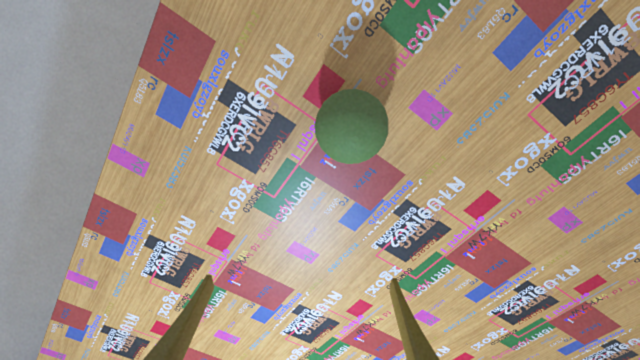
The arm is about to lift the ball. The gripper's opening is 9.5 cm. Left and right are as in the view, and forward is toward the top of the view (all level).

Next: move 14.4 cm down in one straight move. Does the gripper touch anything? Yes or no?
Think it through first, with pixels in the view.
Path of the gripper's tip: [301, 282] to [312, 167]
Height above the table: 16.8 cm to 2.4 cm
Nothing is in the way.
Answer: No
